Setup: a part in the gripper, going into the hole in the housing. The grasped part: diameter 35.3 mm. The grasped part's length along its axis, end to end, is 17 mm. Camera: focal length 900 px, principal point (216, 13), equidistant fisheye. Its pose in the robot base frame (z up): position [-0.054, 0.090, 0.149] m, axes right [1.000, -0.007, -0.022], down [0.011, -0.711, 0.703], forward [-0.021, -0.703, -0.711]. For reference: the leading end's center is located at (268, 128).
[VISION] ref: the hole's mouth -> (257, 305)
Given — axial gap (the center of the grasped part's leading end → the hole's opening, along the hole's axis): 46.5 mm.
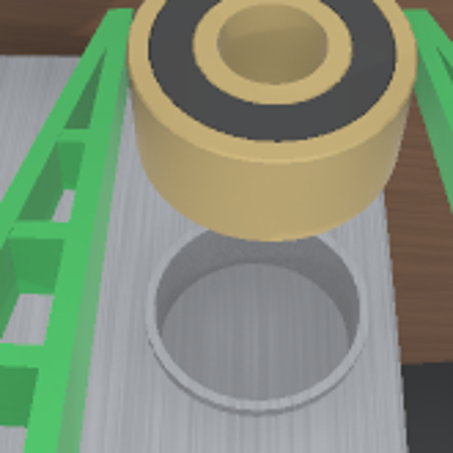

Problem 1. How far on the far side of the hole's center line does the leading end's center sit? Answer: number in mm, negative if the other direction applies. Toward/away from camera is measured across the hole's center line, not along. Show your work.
Leading end at (268, 128), hole at (257, 305)
Gap along the axis ≈ 46.5 mm
Pushed straight in, it lands at (257, 290)
Its miss has a component of 15.2 px further from the camera
Scale that way ≈ 5.03 px/mm
Offset = 15.2 / 5.03 = 3.0 mm
=> 3.0
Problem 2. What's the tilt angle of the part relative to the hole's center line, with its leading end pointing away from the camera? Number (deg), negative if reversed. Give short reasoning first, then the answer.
If it were straight, the part would be seen about 38° from end-on
It's seen about 38° from end-on
Its rear end leans 38 - 38 = 0°
=> 0
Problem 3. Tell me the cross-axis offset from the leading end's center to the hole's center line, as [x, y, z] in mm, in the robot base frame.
[0.0, 0.0, 3.0]
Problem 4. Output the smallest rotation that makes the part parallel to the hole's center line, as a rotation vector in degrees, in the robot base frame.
[0, 0, 0]
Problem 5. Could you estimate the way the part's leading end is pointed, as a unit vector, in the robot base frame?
[0.00, -1.00, 0.00]
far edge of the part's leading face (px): (273, 33)
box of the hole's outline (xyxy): [154, 220, 359, 399]
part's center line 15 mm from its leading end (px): (272, 52)
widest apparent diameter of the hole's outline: 205 px
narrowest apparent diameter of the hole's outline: 180 px
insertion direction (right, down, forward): [0.01, 0.71, 0.70]
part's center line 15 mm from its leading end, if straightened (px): (272, 52)
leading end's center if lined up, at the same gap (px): (268, 146)
